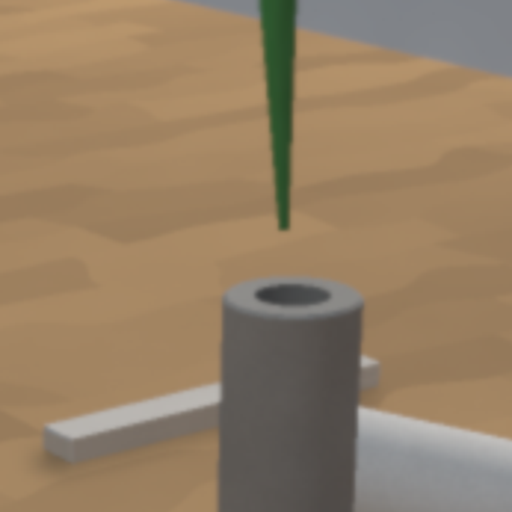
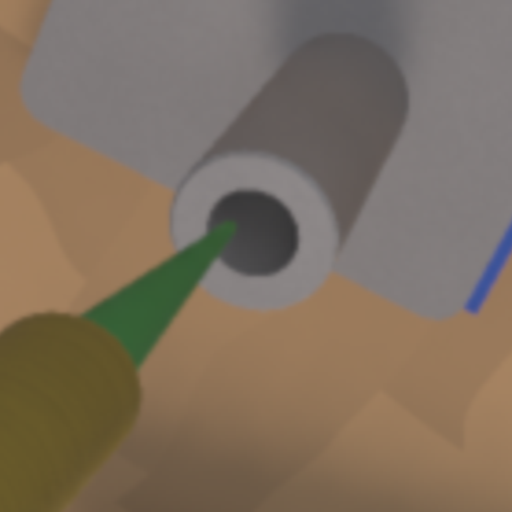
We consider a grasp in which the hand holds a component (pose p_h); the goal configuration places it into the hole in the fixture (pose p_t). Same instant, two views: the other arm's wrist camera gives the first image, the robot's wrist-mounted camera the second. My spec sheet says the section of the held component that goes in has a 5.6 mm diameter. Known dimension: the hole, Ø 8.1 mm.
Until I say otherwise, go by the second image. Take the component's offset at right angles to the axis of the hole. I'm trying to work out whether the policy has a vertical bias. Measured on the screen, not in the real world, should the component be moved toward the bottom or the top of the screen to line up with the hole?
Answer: Bottom
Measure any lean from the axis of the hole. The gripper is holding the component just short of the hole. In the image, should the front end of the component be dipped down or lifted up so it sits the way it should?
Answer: up
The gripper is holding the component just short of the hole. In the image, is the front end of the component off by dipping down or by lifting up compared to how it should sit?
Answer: down
